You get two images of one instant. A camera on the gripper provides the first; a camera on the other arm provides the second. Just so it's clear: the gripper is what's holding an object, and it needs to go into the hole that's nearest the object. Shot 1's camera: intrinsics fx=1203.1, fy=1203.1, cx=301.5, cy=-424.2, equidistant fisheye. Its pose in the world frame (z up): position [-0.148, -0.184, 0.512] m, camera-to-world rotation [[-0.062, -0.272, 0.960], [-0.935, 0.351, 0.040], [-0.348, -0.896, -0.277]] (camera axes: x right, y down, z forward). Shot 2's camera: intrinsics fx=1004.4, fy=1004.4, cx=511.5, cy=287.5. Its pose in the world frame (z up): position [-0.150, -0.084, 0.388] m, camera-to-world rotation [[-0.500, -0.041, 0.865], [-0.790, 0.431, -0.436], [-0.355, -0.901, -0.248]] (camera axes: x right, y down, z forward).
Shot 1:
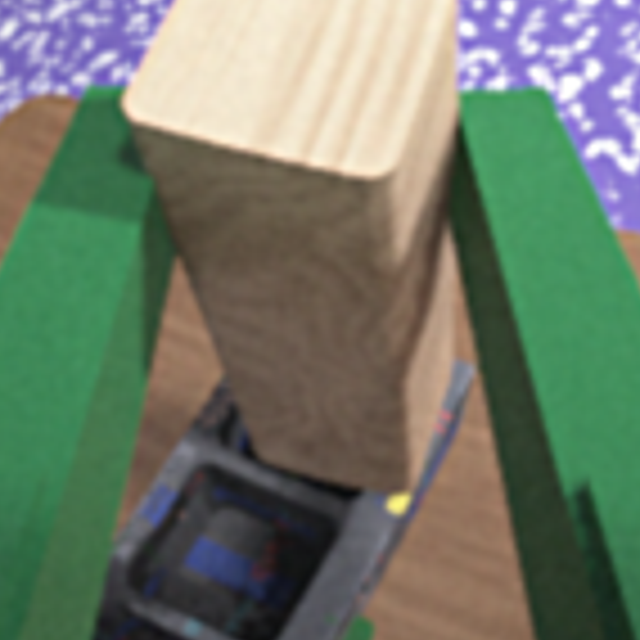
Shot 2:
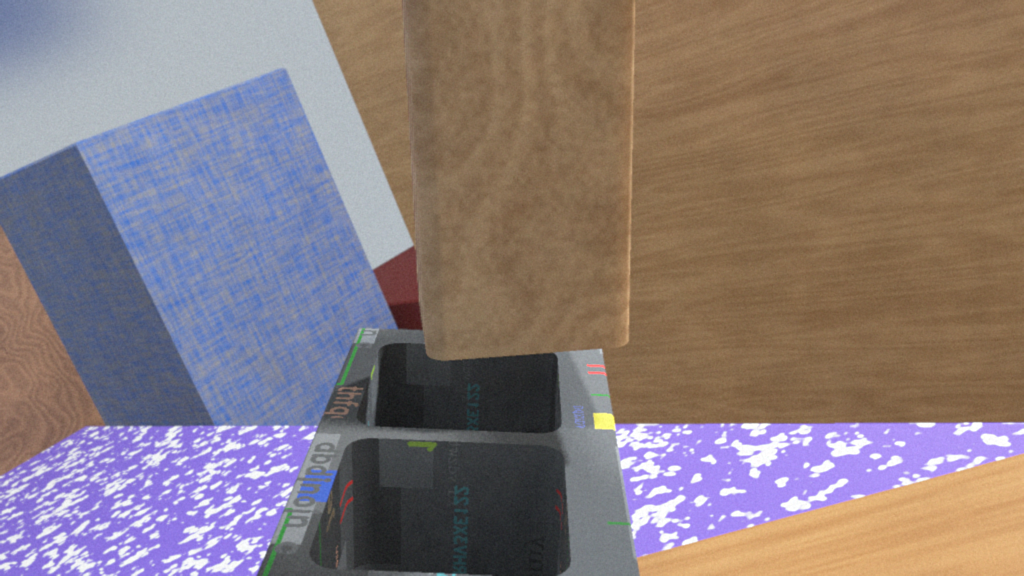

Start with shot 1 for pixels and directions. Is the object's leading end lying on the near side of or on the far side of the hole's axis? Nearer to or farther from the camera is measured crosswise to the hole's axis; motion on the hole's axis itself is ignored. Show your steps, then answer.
Shot 1: leading end at [355, 411], hole at [319, 411]
Shot 2: leading end at [517, 316], hole at [464, 384]
Let g be the gap along the axis, d the offset away from shot 1's camera, and s the offset to the right in shot 1
s ≈ 5.7 mm
In shot 1 it looks -0.5 mm out along the axis: 0.31 g + 0.95 d - 0.04 s = -0.5
In shot 2 it looks 9.0 mm out along the axis: 0.9 g + 0.39 d + 0.19 s = 9.0
Solving: g = 10.4 mm, d = -3.7 mm
Answer: near side

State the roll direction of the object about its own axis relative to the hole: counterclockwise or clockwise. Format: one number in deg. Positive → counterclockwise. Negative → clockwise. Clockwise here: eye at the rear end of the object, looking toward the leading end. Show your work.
Across its leading end, its midline runs from [279, 391] to [434, 429]
Matched to the hole, that would run from [284, 381] to [429, 439]
So it's rolled about 9° counterclockwise
Answer: 9

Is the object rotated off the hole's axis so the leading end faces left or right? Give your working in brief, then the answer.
Leading end at [355, 411]
50 mm back along its center line: [333, 280]
If it were straight, that would be at [355, 291]
The difference has a component of 20.7 px left
At about 8.27 px/mm, that's 20.7 / 8.27 = 2.5 mm
Its rear end leans asin(2.5 / 50) = 3° that way, so its leading end points right
Answer: right

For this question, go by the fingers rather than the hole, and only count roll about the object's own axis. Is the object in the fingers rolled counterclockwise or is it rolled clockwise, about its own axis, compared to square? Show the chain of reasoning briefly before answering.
Across its leading end, its midline runs from [279, 391] to [434, 429]
Square in the fingers, that would run from [274, 412] to [436, 407]
So it's rolled about 18° clockwise
Answer: clockwise

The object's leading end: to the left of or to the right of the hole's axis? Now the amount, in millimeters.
5.7 mm right

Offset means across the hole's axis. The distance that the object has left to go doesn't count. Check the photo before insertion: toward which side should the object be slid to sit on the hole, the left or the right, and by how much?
The left, 5.7 mm

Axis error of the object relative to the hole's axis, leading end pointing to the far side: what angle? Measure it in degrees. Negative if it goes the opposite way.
-2

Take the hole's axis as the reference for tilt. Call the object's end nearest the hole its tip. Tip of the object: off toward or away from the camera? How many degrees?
Toward, 2°
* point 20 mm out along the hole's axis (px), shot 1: [315, 372]
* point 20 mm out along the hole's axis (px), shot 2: [467, 244]
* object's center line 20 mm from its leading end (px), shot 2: [513, 167]
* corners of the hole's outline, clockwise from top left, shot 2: [381, 342], [557, 349], [562, 434], [352, 425]
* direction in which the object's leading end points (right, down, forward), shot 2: [0.02, 0.94, 0.34]
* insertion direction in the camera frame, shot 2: [-0.04, 0.94, 0.35]
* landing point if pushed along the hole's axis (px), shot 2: [513, 387]
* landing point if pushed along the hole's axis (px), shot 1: [355, 429]
